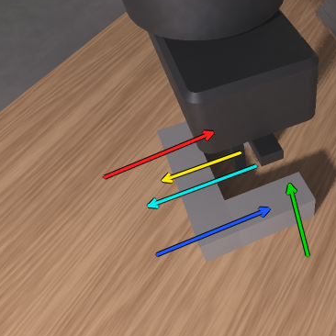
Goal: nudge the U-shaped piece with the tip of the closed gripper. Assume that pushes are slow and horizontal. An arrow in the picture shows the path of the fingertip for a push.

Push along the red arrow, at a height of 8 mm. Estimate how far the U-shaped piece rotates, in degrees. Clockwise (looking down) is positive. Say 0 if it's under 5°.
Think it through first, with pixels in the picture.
The push goes from [104, 177] to [212, 132].
In the picture, it goes mostly right.
The center of mass is at [223, 175].
The push's line passes above the center of mass.
Pushing right, above the center of mass, turns it clockwise.
Answer: 28
